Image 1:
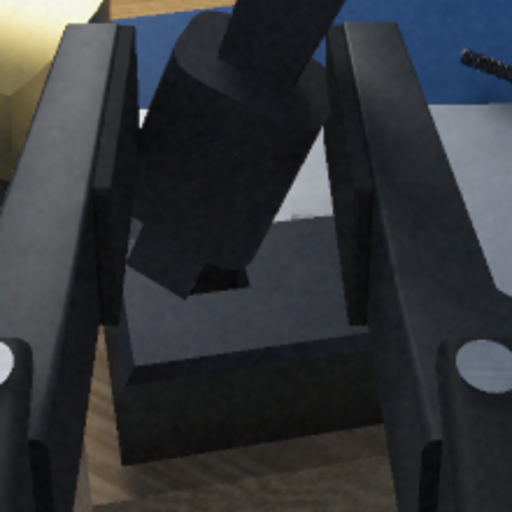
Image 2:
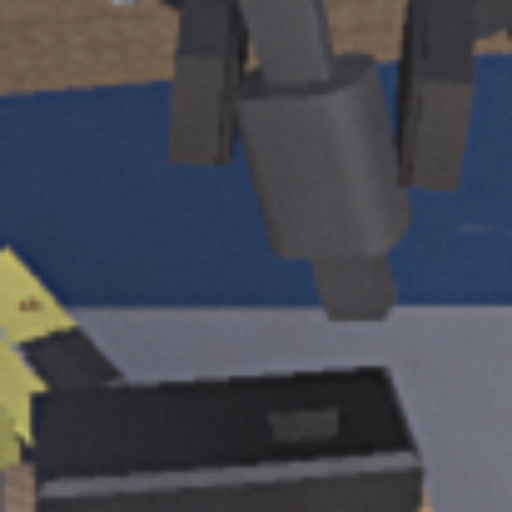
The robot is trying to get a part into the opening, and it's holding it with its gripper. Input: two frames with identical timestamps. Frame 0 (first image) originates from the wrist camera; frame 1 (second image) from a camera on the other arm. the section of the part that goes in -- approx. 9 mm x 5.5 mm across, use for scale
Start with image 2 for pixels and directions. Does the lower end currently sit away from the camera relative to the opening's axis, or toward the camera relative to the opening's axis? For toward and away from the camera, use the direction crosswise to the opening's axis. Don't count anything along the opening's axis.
Away
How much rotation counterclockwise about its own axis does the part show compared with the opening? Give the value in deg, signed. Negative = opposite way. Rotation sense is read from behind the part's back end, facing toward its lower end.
-33
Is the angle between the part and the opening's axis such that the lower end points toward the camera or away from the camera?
Toward
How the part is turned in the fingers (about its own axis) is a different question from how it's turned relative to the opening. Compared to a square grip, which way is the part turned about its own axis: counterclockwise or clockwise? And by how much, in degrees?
21° clockwise
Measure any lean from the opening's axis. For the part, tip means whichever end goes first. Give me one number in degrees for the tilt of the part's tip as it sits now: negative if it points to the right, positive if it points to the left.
-15°
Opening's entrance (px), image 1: (212, 273)
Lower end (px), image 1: (163, 268)
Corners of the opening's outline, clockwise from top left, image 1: (175, 260), (240, 252), (251, 287), (183, 296)
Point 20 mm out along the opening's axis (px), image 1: (220, 169)
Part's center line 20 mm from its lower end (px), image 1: (211, 164)
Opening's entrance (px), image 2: (307, 425)
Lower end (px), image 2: (362, 311)
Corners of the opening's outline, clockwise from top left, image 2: (268, 415), (337, 409), (346, 436), (275, 442)
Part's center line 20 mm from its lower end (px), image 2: (329, 186)
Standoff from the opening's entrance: 13 mm
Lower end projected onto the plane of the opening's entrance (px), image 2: (358, 384)
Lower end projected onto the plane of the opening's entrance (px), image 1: (160, 334)
